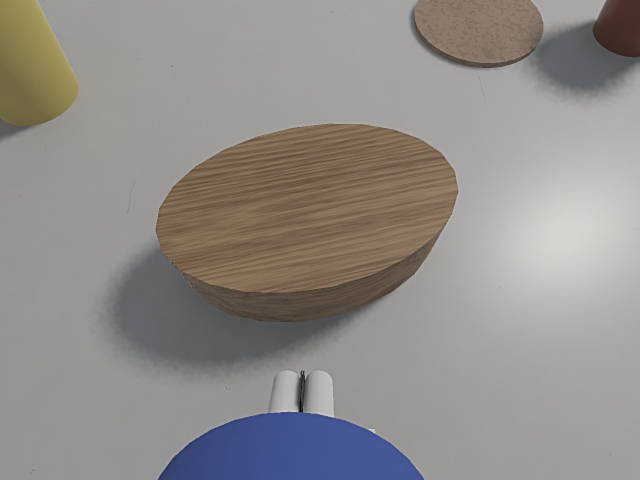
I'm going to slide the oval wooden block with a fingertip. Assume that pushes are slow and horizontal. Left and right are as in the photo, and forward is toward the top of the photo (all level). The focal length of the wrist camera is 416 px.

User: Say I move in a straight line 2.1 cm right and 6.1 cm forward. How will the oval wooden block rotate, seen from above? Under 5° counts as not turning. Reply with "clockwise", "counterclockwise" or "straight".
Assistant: counterclockwise
